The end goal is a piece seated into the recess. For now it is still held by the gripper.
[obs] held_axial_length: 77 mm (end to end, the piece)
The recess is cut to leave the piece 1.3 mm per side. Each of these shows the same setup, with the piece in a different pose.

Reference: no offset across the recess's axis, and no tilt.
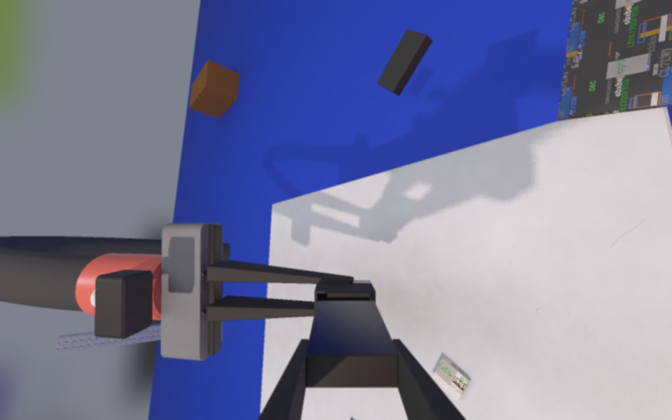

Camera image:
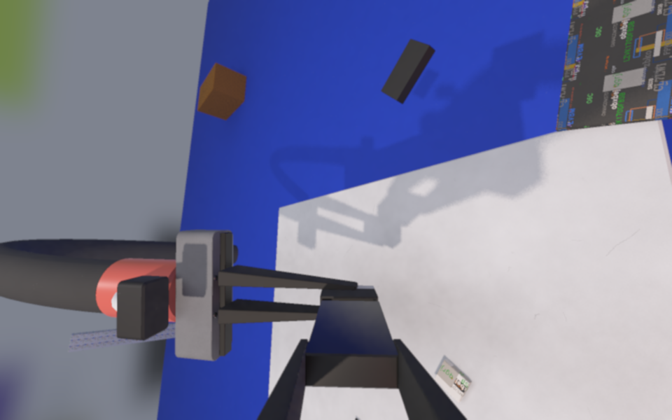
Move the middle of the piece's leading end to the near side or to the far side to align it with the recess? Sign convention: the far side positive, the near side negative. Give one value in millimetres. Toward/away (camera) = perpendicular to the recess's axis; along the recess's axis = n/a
7.4

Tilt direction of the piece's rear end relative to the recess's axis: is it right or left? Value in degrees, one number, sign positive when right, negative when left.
-1

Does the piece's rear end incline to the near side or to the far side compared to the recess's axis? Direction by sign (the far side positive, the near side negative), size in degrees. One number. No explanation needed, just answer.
0
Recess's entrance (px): (349, 309)
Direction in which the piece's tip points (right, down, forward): [0.04, 0.02, 1.00]

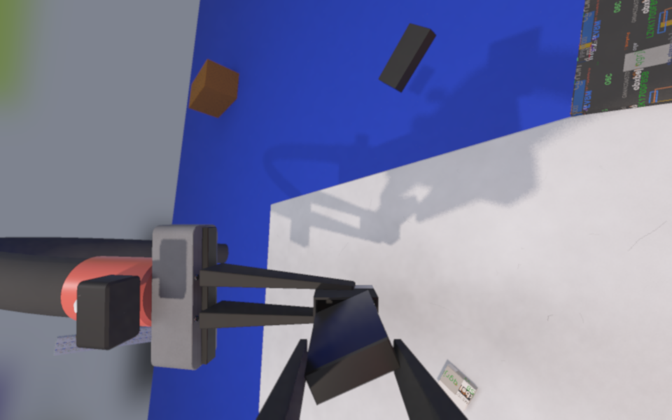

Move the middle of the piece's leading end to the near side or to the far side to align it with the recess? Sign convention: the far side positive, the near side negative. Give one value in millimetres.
0.9

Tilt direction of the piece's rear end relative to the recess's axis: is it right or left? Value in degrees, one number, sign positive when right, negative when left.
0

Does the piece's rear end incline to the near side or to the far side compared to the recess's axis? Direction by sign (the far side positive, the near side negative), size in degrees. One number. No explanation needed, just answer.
0
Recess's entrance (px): (345, 311)
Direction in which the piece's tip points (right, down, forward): [0.00, 0.02, 1.00]

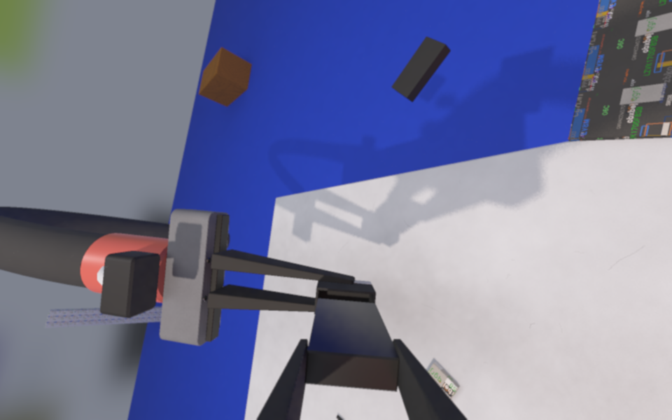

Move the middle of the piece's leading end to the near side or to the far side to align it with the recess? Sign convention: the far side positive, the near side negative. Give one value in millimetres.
0.5

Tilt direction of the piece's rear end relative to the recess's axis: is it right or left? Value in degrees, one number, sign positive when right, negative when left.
0

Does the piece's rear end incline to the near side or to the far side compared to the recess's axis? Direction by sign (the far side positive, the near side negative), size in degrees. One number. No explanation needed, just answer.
0
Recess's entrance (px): (345, 303)
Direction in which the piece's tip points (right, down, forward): [0.00, 0.02, 1.00]

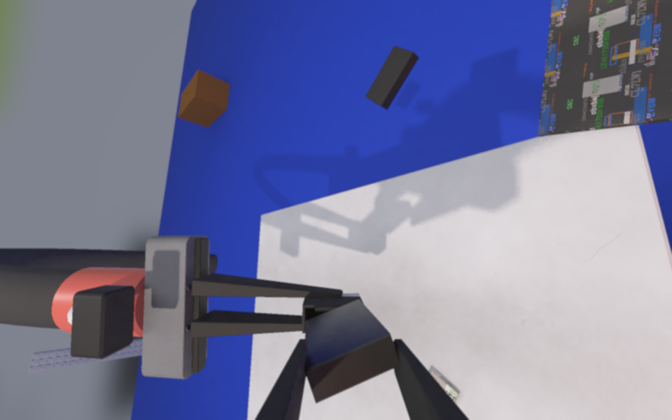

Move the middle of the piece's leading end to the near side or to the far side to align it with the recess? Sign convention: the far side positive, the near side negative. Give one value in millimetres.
3.5

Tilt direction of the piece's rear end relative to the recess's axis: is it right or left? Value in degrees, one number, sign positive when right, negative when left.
4

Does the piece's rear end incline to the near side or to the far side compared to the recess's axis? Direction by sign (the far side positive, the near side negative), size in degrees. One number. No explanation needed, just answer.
-3
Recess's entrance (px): (333, 319)
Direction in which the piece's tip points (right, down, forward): [-0.10, 0.11, 0.99]
